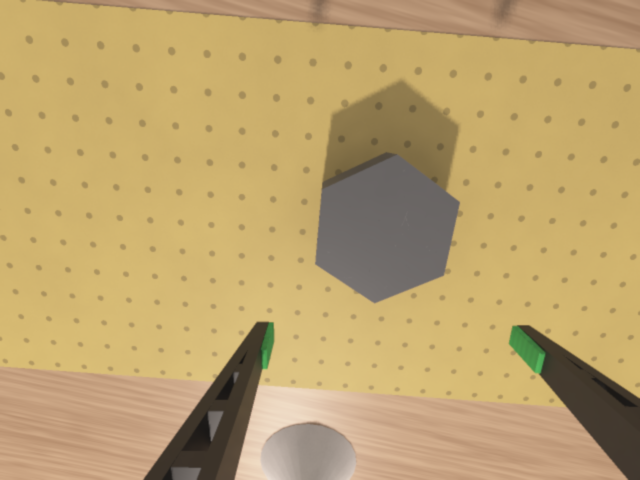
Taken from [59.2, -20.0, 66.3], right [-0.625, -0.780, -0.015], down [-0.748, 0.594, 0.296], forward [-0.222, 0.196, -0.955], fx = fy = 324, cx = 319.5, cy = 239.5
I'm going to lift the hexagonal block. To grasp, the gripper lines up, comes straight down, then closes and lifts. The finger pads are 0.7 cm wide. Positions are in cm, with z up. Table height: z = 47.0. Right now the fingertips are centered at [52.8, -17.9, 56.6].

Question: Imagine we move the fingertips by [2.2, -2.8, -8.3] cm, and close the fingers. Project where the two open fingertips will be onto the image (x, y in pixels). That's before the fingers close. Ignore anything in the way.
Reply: [308, 191] and [453, 193]

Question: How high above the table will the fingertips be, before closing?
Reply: 1.3 cm

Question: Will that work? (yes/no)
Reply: yes

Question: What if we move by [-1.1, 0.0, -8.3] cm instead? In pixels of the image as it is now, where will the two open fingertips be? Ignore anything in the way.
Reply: [307, 265] and [442, 266]

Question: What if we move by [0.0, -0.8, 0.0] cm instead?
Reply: [291, 319] and [529, 322]

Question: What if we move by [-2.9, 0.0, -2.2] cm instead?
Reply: [327, 349] and [516, 352]

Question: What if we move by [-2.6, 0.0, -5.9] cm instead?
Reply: [322, 301] and [473, 303]

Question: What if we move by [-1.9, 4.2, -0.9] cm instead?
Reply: [230, 406] and [427, 409]

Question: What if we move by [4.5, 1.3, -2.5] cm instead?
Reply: [184, 235] and [388, 237]
